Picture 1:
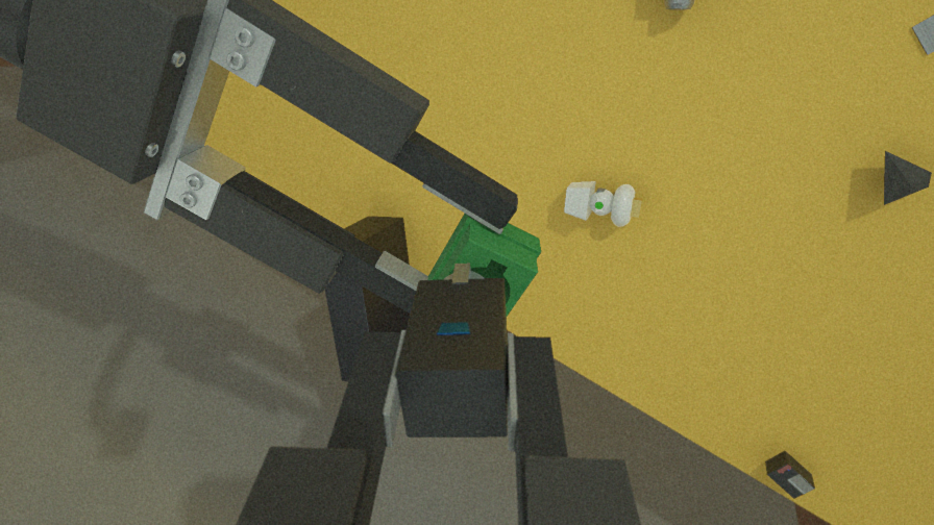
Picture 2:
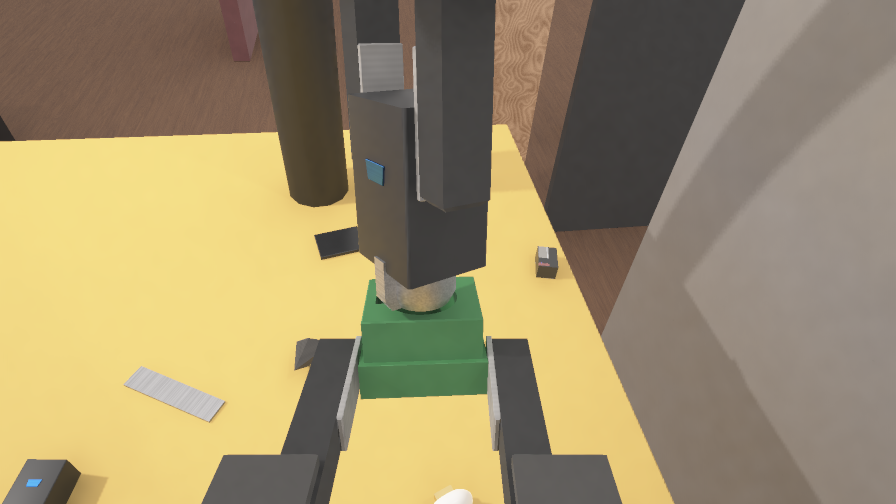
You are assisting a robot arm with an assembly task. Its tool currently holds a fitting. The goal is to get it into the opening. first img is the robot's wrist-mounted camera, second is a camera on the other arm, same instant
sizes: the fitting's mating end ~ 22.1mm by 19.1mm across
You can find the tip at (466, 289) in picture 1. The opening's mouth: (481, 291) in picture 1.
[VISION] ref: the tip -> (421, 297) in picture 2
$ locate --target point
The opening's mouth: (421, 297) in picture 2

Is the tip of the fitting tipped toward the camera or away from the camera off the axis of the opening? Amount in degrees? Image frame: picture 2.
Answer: away, 1°

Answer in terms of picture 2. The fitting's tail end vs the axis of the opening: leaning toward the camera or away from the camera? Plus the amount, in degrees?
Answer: toward, 1°

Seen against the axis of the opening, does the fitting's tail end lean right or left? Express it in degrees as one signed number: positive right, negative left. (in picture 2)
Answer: 0

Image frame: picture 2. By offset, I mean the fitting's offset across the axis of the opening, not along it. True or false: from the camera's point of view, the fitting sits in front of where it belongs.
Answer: True

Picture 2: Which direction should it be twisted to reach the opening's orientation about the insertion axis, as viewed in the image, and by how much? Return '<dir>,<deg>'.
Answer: clockwise,32

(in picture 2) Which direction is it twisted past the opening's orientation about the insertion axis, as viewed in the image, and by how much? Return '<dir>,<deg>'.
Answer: counterclockwise,32
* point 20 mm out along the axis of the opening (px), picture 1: (480, 326)
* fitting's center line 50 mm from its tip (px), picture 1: (454, 394)
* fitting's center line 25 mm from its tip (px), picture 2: (419, 212)
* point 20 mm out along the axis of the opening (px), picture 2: (420, 232)
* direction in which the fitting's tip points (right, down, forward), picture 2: [0.00, 0.91, 0.41]
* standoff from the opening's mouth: 3.1 mm
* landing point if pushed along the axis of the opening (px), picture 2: (421, 307)
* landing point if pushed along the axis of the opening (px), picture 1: (466, 284)
